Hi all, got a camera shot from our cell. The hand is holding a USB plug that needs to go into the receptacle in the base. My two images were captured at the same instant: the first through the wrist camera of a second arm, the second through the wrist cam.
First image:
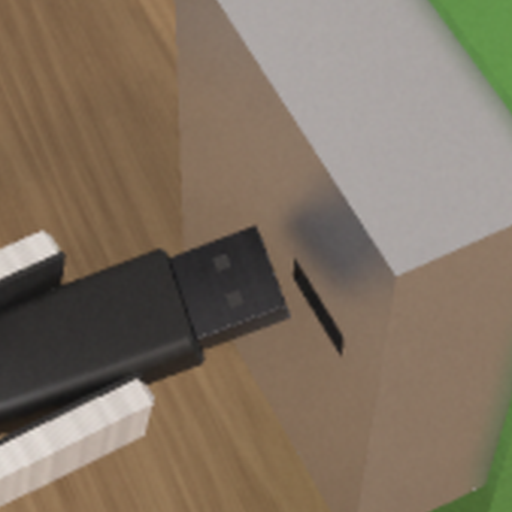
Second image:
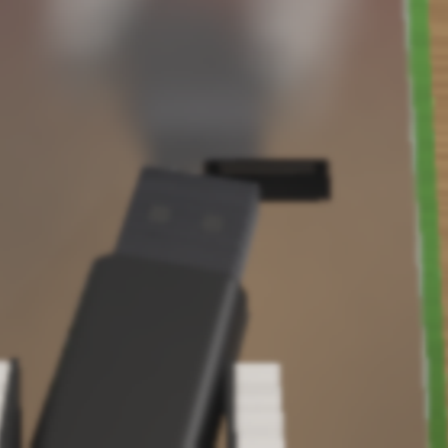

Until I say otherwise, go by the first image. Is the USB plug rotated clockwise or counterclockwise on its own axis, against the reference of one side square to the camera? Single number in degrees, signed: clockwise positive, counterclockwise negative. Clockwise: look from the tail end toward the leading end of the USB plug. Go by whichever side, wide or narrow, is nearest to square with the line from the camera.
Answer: -23
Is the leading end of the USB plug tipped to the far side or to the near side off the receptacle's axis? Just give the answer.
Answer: near side
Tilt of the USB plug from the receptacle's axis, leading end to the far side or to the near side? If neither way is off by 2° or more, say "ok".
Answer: near side
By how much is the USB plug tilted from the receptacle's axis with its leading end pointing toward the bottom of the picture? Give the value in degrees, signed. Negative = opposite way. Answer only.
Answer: +3
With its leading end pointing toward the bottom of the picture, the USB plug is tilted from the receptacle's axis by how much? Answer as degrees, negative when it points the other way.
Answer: +3
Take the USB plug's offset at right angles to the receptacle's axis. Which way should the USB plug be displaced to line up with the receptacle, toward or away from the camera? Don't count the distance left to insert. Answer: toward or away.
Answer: toward
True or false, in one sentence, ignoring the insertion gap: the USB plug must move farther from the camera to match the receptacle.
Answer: False, it must not move farther from the camera.
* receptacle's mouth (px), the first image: (318, 306)
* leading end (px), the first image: (273, 271)
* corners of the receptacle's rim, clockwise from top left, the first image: (295, 259), (342, 336), (340, 354), (294, 278)
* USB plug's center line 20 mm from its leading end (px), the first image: (126, 326)
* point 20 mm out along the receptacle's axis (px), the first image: (174, 370)
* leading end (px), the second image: (201, 187)
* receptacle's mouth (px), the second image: (267, 180)
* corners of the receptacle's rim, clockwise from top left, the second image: (205, 161), (326, 160), (329, 199), (209, 199)
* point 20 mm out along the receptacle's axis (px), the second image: (254, 319)
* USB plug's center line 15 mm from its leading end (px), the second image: (163, 314)
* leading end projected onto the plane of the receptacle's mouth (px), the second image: (203, 168)
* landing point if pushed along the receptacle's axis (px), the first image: (294, 262)
